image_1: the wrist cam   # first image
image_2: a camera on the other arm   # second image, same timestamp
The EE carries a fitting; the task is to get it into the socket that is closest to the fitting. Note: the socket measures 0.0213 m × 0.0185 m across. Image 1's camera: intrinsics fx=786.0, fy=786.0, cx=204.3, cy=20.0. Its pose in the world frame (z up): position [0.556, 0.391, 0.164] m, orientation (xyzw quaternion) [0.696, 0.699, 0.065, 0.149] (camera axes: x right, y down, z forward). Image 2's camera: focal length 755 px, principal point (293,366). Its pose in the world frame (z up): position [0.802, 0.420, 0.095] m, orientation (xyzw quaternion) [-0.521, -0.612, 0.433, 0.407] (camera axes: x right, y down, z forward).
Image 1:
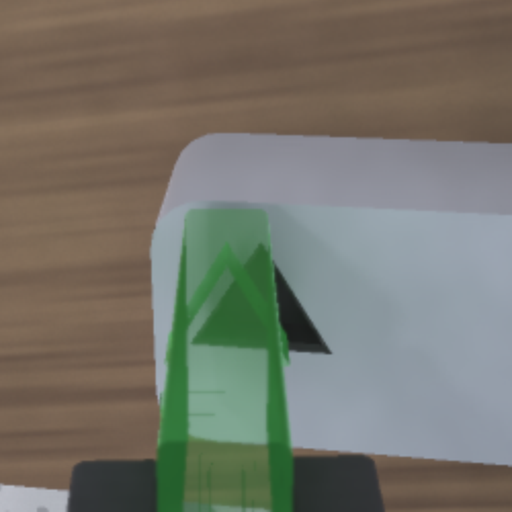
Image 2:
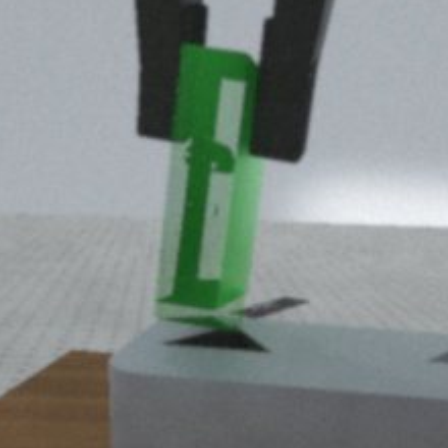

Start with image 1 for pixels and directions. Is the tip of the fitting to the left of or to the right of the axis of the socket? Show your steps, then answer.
Tip at (227,301), socket at (260,314)
Gap along the axis ≈ 2.6 mm
Pushed straight in, it lands at (228,291)
Its miss has a component of 34.2 px left
Scale that way ≈ 5.91 px/mm
Offset = 34.2 / 5.91 = 5.8 mm
So: left
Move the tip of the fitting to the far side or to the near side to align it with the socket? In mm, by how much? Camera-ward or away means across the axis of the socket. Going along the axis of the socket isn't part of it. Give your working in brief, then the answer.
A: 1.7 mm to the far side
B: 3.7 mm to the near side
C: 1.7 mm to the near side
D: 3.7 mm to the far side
Image 1: tip at (227,301), socket at (260,314)
Image 2: tip at (202,322), socket at (222,340)
Let g be the gap along the axis, d the offset away from image 1's camera, and s the offset to the right in image 1
s ≈ -5.8 mm
In image 1 it looks -1.5 mm out along the axis: 0.62 g + 0.79 d + 0.03 s = -1.5
In image 2 it looks 3.9 mm out along the axis: 0.97 g - 0.25 d - 0.08 s = 3.9
Solving: g = 2.6 mm, d = -3.7 mm
So: D
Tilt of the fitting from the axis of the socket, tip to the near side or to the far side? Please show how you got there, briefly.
Tip at (227,301)
30 mm back along its center line: (226,431)
If it were straight, that would be at (206,447)
The difference has a component of 18.1 px to the near side
At about 6.07 px/mm, that's 18.1 / 6.07 = 3.0 mm
Its back end leans asin(3.0 / 30) = 6° that way, so its tip points to the far side
So: far side
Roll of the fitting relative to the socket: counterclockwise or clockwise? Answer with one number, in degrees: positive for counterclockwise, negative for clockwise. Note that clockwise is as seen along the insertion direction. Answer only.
0
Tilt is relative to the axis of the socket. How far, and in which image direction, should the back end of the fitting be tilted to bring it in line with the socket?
5° to the left
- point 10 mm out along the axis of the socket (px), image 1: (257,355)
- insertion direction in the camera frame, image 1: [0.12, -0.30, 0.95]
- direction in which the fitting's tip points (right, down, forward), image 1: [0.03, -0.21, 0.98]
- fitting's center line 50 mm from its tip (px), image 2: (231,91)
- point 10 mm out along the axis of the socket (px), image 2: (223,295)
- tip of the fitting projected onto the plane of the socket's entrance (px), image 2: (202,333)
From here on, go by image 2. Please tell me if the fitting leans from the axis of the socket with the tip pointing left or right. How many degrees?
left, 6°
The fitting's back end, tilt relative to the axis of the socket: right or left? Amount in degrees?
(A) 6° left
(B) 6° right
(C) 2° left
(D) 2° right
B
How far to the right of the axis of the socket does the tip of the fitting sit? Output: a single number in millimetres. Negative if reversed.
-4.3
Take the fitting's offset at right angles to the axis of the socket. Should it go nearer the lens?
Yes
